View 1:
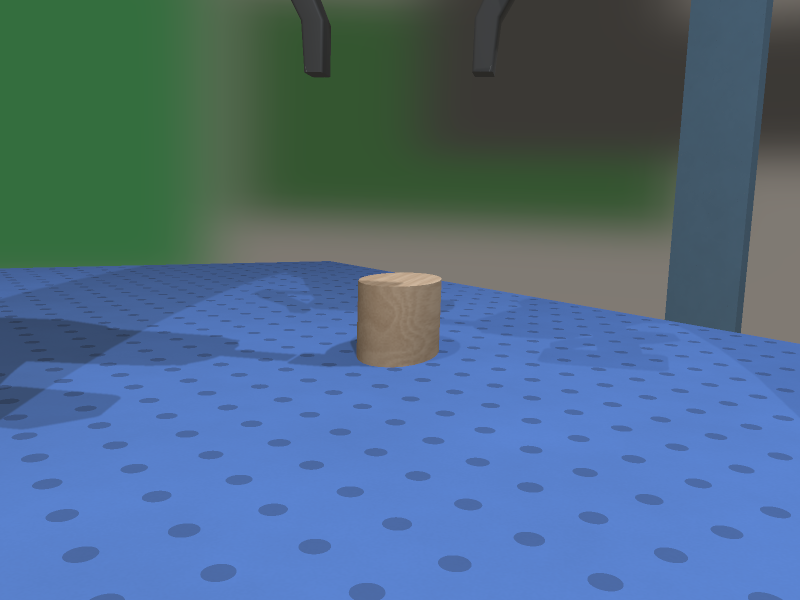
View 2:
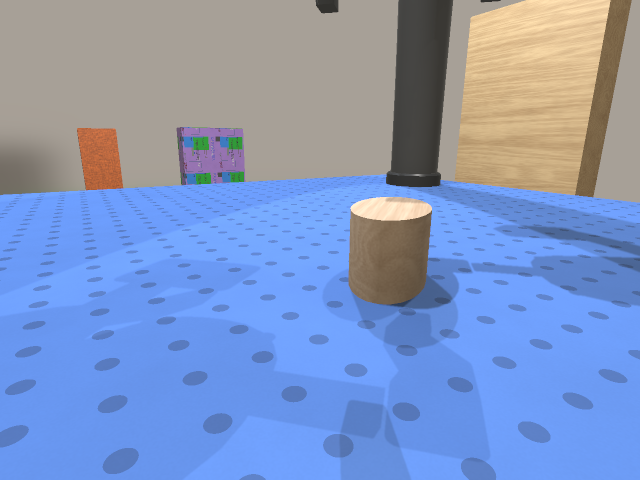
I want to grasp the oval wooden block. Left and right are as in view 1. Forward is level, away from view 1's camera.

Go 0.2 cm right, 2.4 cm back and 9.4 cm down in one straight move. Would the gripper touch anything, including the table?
No
